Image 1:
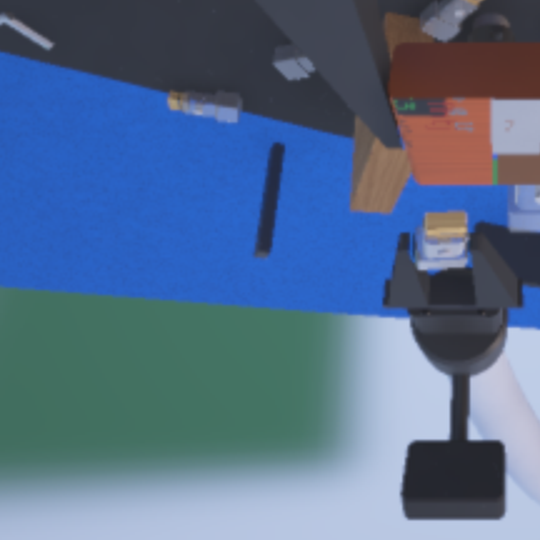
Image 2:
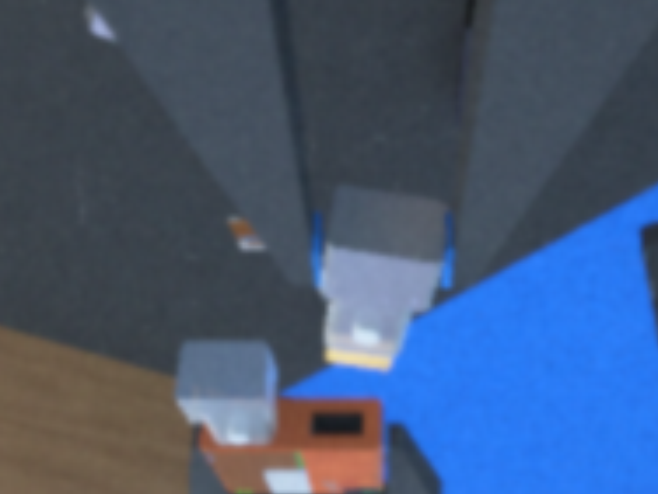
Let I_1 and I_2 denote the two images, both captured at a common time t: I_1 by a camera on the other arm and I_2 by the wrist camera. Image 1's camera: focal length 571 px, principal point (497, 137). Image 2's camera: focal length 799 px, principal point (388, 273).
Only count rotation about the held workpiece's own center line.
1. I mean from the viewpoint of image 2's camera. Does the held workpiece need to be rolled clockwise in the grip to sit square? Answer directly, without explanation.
no
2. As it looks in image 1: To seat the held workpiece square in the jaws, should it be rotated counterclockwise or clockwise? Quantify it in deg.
clockwise, 6 deg
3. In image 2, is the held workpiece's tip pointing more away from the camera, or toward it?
away
